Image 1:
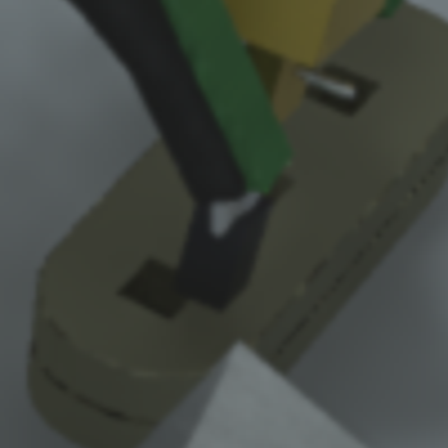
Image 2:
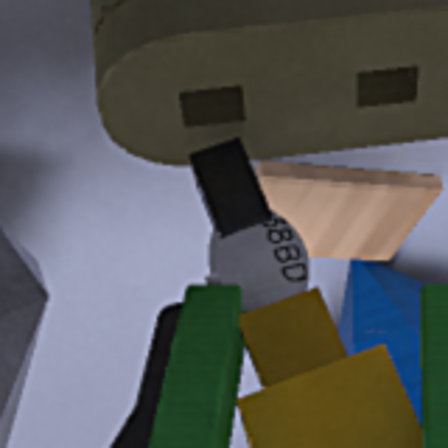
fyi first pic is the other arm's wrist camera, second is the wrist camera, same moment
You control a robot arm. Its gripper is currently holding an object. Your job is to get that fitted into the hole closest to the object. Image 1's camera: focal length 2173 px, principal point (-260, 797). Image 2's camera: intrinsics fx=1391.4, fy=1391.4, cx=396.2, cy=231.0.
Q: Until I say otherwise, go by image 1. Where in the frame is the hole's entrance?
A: (160, 288)
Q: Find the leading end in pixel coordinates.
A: (208, 290)
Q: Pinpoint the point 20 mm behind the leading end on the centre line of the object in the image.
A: (257, 124)
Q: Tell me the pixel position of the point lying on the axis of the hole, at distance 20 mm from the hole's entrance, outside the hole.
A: (185, 147)
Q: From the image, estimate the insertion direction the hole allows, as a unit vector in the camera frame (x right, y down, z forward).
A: [0.04, 0.53, 0.85]
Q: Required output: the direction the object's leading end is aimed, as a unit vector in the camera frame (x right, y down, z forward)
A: [-0.09, 0.68, 0.73]
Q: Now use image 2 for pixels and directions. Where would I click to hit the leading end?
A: (216, 159)
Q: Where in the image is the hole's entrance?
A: (212, 106)
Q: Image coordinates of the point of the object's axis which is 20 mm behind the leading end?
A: (275, 302)
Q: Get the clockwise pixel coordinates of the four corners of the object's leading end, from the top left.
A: (187, 153), (239, 135), (244, 164), (194, 182)
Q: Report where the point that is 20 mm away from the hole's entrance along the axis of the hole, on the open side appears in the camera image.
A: (231, 260)
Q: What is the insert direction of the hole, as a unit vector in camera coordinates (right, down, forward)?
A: [-0.16, -0.86, 0.48]
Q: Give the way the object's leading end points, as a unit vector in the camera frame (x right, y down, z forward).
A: [-0.38, -0.81, 0.45]
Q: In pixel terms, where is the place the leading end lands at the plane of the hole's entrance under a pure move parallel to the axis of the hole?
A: (213, 135)
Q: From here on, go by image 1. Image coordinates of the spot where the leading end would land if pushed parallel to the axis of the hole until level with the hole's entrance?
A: (204, 312)
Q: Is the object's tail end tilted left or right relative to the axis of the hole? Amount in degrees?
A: 5 degrees right
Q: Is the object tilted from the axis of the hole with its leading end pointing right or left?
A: left
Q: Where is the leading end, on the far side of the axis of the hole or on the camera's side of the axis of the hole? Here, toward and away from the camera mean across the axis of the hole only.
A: camera's side
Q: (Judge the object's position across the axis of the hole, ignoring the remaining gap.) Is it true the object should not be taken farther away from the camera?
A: No
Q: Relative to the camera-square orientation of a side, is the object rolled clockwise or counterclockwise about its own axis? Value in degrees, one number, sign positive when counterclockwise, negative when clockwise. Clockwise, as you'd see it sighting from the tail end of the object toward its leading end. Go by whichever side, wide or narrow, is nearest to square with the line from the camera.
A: -18
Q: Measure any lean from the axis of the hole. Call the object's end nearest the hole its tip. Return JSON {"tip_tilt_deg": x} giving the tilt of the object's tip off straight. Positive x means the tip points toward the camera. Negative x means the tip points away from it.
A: {"tip_tilt_deg": 12}
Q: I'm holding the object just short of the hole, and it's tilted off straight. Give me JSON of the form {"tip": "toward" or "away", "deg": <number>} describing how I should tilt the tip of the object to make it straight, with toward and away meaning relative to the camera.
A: {"tip": "away", "deg": 12}
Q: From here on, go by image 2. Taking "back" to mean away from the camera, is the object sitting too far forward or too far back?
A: too far back
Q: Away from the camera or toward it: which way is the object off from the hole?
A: away
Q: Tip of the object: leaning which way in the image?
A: Left
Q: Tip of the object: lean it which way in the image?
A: Right
